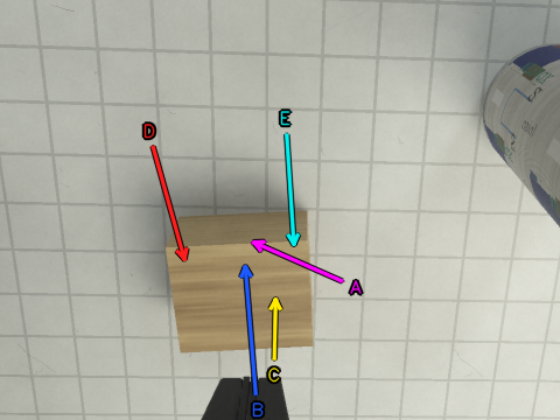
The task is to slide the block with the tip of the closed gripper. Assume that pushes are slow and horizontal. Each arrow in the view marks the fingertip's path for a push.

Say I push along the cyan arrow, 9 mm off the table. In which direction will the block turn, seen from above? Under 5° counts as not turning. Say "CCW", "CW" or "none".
CW
